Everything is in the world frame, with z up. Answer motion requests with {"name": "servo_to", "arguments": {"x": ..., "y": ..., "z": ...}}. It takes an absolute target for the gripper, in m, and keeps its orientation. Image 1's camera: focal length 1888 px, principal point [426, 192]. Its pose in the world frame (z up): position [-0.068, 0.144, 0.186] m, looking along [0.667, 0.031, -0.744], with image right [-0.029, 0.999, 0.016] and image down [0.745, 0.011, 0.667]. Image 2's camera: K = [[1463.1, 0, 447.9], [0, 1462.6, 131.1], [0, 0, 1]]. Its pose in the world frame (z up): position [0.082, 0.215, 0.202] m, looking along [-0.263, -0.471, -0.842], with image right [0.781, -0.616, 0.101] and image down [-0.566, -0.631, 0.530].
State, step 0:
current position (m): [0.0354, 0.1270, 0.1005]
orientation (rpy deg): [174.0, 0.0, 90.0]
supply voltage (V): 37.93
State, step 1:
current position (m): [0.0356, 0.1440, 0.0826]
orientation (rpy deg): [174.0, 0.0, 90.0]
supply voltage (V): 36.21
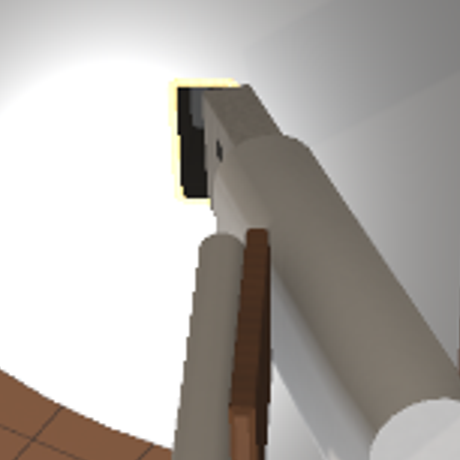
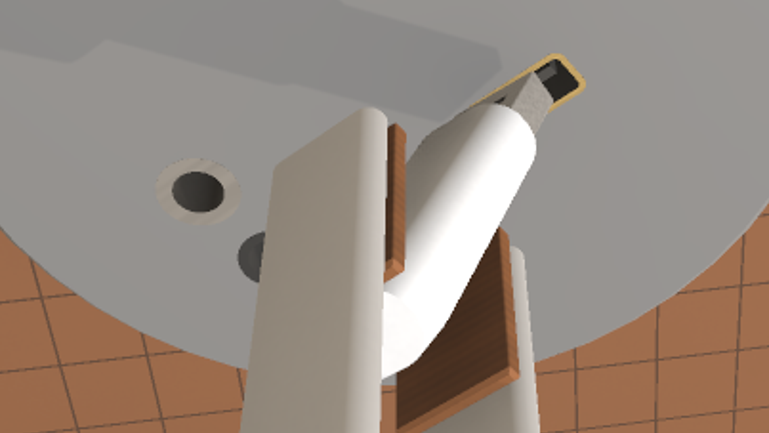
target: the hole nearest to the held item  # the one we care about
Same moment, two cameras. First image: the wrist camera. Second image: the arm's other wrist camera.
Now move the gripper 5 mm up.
{"name": "servo_to", "arguments": {"x": 0.0356, "y": 0.1440, "z": 0.0876}}
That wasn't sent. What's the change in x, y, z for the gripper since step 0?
[0.0002, 0.0170, -0.0179]
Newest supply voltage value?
36.21 V
